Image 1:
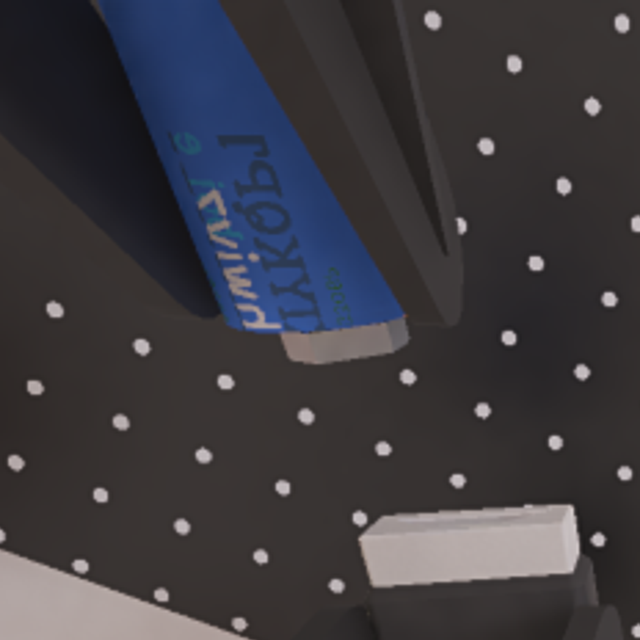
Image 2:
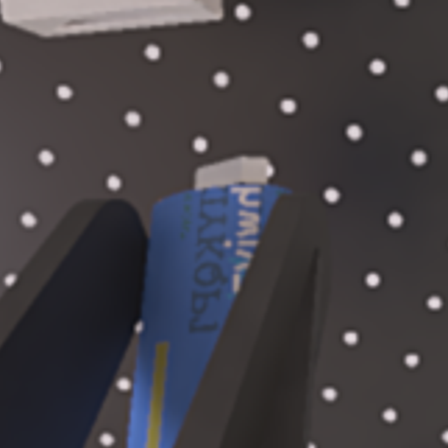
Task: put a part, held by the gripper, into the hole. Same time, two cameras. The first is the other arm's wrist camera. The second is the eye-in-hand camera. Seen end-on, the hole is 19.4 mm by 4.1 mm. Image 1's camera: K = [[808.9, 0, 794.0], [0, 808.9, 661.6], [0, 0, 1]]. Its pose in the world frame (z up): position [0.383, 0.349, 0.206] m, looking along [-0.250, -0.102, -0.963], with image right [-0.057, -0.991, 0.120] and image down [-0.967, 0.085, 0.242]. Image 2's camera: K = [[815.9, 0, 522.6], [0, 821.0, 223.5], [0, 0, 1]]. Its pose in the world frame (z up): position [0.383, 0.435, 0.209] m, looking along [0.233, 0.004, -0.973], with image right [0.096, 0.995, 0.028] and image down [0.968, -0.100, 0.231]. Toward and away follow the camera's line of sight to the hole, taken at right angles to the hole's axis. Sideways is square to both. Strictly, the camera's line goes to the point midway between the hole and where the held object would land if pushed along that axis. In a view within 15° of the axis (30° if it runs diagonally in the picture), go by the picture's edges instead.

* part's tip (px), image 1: [354, 355]
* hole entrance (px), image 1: [470, 519]
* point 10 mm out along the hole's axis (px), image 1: [454, 446]
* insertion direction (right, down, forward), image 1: [0.03, 0.89, 0.45]
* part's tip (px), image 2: [225, 165]
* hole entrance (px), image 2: [117, 20]
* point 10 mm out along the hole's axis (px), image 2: [125, 90]
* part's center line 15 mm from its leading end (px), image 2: [217, 263]
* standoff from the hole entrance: 22 mm
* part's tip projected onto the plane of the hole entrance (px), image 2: [210, 20]
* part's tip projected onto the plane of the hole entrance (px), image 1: [395, 514]
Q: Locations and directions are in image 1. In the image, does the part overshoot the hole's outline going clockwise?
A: No.
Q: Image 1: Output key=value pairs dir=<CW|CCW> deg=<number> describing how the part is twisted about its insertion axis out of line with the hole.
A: dir=CCW deg=27
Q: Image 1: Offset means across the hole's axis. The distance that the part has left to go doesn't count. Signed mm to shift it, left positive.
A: -9 mm
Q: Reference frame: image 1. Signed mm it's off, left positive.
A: 9 mm
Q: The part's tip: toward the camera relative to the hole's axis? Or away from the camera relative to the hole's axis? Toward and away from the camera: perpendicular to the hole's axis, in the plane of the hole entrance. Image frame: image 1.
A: away
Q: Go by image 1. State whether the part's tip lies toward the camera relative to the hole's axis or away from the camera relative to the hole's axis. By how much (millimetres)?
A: 8 mm away
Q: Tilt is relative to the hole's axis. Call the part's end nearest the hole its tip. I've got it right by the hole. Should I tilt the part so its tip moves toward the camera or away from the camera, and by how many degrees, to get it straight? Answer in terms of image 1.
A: Tip toward the camera, 18°
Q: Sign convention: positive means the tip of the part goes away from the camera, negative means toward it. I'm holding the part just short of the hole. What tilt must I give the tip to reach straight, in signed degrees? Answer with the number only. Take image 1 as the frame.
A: -18
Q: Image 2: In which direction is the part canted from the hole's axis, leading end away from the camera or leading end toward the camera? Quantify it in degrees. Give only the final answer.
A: 15° away
